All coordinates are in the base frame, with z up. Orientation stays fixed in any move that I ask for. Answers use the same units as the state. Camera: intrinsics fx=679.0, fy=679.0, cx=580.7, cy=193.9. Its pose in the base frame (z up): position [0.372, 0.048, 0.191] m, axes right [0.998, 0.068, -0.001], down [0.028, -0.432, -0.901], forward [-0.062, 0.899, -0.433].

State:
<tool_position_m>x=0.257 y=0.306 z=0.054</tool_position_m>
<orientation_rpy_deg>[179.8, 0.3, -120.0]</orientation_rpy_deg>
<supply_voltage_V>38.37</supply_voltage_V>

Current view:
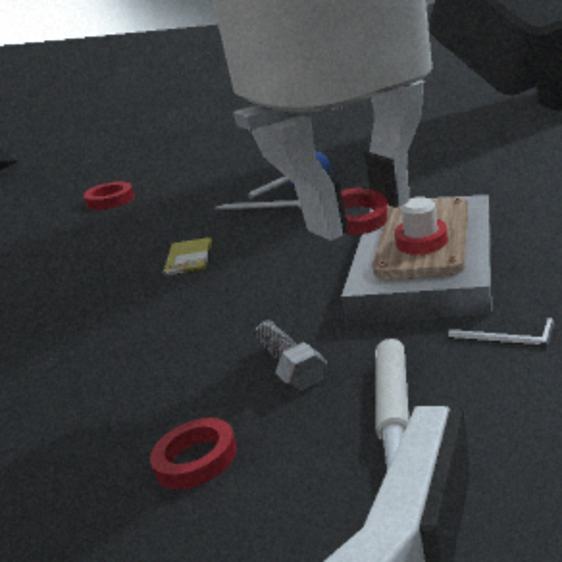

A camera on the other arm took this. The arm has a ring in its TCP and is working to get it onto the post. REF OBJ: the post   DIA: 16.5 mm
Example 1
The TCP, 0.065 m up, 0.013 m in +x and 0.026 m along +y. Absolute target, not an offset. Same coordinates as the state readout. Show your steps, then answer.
Now at x=0.257 y=0.306 z=0.054
Move by x=0.013 y=0.026 z=0.065
x: 0.257 + 0.013 = 0.270
y: 0.306 + 0.026 = 0.332
z: 0.054 + 0.065 = 0.119
Answer: x=0.270 y=0.332 z=0.119
